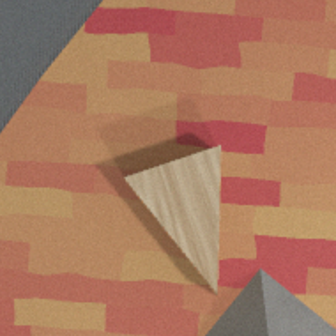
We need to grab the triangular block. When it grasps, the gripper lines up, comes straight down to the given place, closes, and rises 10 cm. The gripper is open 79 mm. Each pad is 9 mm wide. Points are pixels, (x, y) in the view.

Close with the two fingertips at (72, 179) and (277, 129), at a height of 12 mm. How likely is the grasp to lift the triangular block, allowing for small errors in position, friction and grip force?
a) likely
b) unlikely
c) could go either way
c
